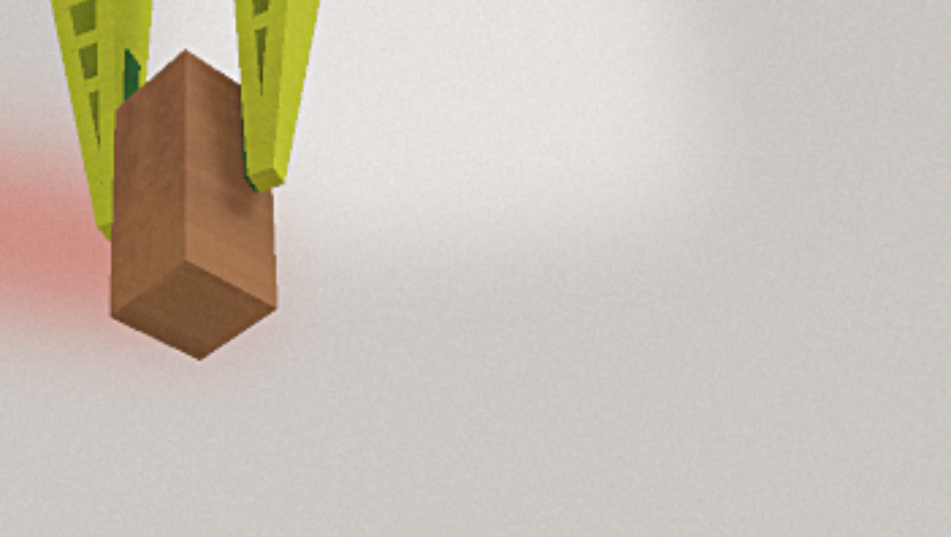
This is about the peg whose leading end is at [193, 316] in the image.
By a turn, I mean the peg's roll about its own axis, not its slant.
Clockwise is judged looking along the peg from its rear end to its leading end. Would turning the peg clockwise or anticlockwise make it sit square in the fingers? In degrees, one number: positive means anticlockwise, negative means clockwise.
22
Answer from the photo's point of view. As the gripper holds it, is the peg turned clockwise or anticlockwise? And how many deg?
Anticlockwise, 22 degrees
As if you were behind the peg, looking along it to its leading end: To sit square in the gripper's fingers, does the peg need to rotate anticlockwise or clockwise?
Anticlockwise
